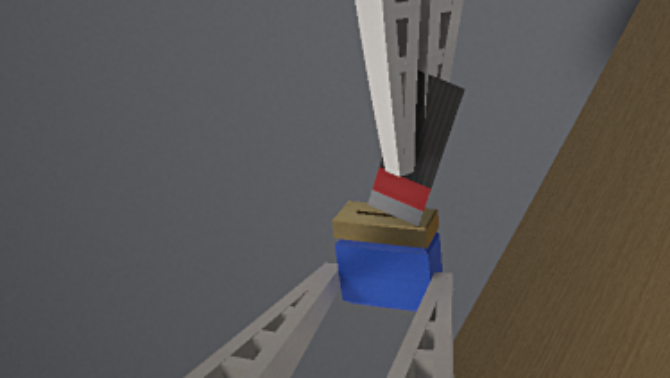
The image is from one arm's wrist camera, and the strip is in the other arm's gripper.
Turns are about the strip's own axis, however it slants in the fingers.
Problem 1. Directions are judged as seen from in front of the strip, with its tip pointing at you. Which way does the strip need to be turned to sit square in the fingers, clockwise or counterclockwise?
Counterclockwise
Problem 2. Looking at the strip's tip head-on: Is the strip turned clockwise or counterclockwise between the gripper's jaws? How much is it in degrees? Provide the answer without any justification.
Clockwise, 28°
